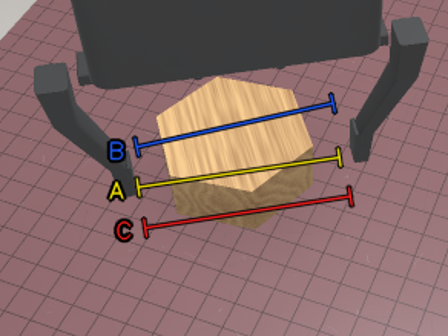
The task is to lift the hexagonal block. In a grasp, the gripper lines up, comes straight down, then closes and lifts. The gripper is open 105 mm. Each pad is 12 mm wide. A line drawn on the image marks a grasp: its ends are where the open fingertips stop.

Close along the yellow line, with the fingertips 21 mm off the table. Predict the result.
It's held firmly, and lifts cleanly.
